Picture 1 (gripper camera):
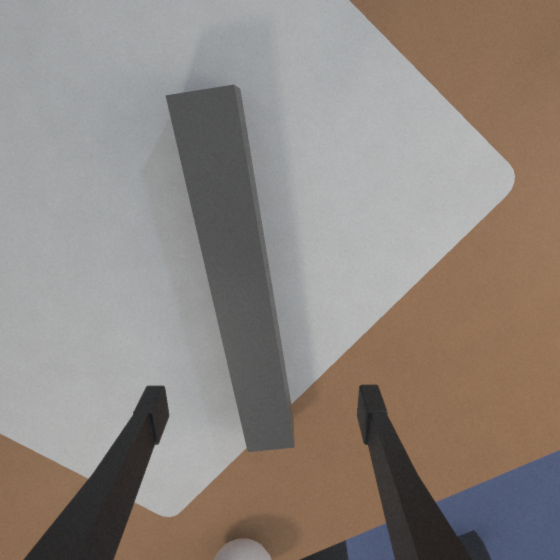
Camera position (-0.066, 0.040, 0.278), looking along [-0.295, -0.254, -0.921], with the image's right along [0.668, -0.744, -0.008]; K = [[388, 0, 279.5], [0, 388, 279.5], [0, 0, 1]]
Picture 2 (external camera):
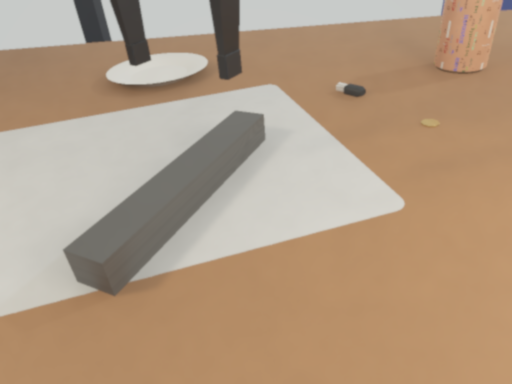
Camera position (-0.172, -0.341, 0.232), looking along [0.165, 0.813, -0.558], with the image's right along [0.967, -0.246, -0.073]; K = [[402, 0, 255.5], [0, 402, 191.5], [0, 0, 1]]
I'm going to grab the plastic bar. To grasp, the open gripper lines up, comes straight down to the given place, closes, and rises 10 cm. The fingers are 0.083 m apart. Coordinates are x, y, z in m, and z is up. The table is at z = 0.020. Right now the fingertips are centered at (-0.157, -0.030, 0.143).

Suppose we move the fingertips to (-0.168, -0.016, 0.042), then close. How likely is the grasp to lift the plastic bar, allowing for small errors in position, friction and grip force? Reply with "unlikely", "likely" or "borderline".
likely
